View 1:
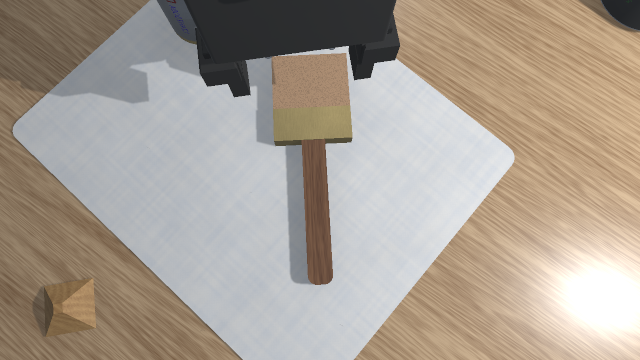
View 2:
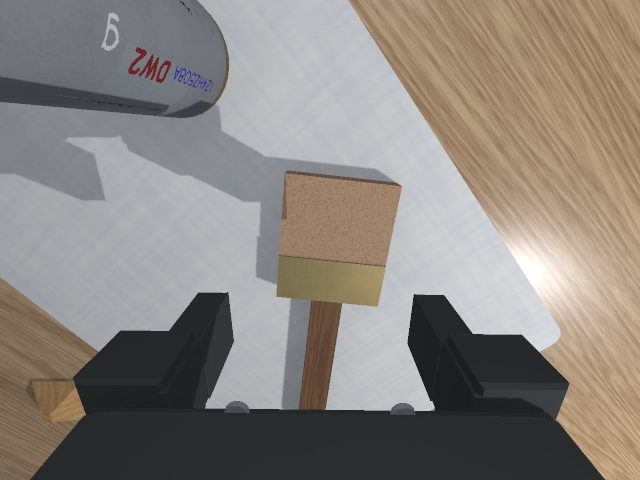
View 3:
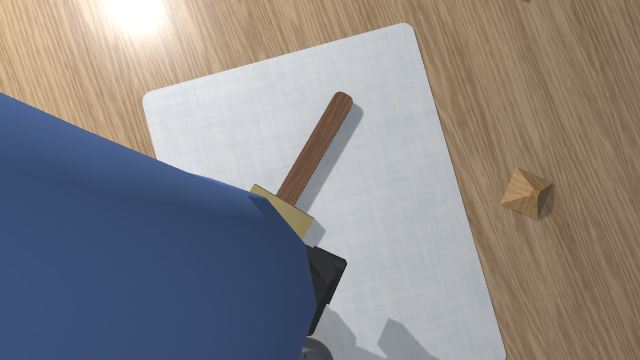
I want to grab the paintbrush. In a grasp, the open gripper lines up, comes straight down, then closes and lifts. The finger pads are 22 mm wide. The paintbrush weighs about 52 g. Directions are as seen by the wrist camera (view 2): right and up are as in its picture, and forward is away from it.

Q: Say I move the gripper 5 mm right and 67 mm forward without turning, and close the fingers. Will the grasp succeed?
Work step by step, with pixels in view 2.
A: Open fingertips: (272, 288) and (384, 290)
Their height above the table: 6 mm
Way in: clear.
The fingers overlap it by 7 mm from their tips.
Width at the pads: 61 mm
Once gripped, the pads press on it head-on.
Weight: about 52 g
Center of mass: (327, 289), 2 mm horizontally from the middle of where it's gripped
The pads can hold that.
Answer: Yes.

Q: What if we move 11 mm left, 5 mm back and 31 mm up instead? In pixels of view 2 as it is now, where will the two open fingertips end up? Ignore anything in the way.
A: (195, 233) and (383, 235)

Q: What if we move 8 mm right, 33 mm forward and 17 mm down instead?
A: (267, 334) and (405, 335)

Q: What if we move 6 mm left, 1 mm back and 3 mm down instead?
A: (215, 327) and (395, 329)

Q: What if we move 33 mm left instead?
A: (144, 317) and (322, 319)
